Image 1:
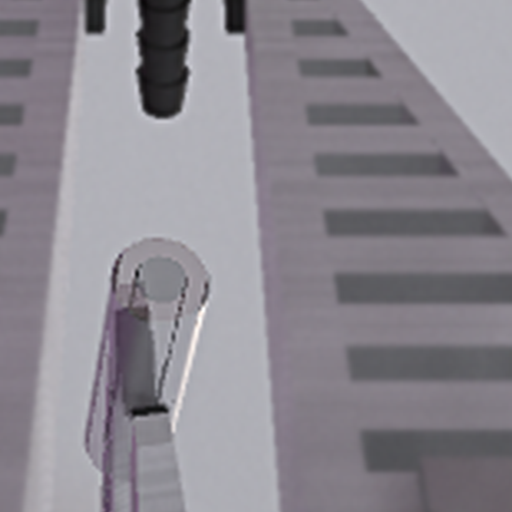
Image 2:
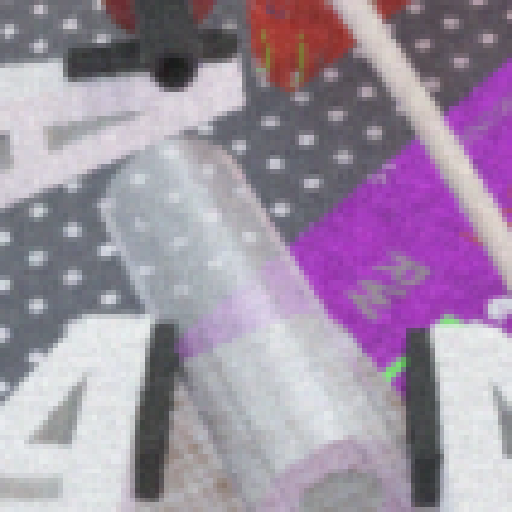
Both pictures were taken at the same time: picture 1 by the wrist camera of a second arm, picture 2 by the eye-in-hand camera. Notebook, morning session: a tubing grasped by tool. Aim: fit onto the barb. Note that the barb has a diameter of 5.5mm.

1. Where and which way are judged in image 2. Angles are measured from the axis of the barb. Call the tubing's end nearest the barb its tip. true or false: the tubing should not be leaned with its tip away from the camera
false
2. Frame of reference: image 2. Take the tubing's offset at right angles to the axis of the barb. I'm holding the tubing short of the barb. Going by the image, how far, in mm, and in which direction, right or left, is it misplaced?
1.9 mm, left
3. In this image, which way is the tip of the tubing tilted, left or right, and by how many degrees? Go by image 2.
Left, 11 degrees
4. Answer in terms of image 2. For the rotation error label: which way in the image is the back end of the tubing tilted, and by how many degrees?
Right, 11°
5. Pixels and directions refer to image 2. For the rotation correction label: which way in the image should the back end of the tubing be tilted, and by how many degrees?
Left, 11°
